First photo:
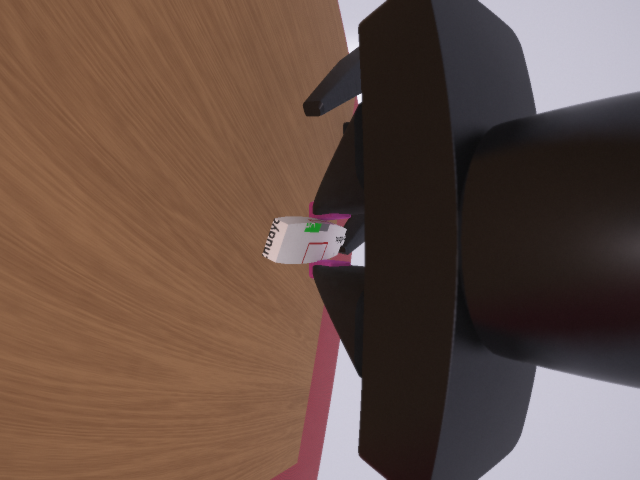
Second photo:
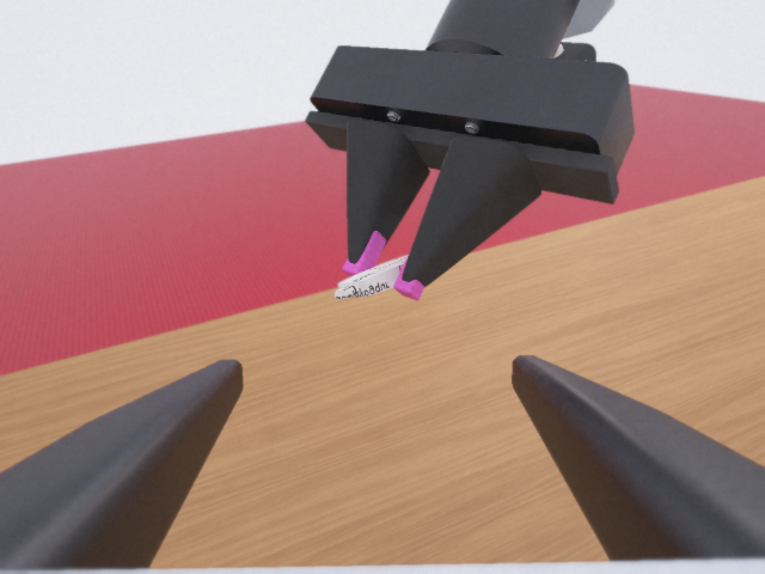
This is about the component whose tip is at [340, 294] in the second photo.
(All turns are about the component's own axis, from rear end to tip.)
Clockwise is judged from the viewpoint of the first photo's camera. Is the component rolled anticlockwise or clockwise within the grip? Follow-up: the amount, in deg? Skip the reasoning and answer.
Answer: clockwise, 22°
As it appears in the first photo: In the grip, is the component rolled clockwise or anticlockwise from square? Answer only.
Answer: clockwise
